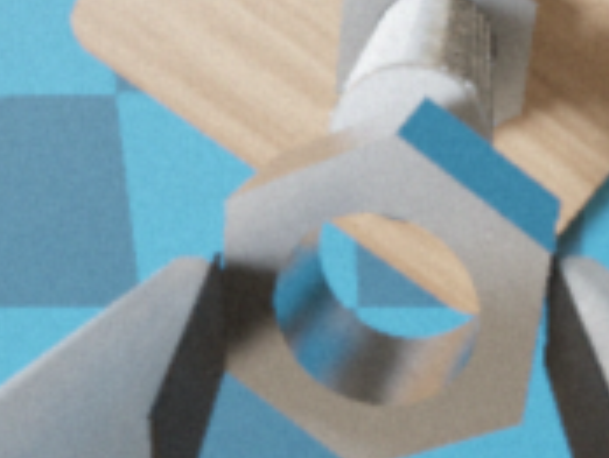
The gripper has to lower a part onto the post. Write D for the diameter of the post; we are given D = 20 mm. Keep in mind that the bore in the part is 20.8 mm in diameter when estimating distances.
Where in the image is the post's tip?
(408, 145)
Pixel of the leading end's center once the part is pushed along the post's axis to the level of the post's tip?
(412, 232)
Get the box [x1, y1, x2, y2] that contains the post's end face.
[331, 67, 486, 219]
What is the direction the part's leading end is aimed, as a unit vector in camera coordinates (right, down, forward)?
[0.21, -0.36, 0.91]
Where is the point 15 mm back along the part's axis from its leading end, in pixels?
(379, 305)
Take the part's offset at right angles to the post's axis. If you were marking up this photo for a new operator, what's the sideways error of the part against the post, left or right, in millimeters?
Right, 2.7 mm
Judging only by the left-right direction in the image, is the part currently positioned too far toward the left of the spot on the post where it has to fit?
No
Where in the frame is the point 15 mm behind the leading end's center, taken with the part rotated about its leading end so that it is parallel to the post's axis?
(398, 305)
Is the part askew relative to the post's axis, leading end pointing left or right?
Right
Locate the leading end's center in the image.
(408, 253)
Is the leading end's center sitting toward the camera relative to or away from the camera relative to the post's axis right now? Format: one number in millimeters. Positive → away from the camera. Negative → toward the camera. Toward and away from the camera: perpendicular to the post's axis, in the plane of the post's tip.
10.4
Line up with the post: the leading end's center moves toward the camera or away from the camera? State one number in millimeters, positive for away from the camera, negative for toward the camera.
-10.4
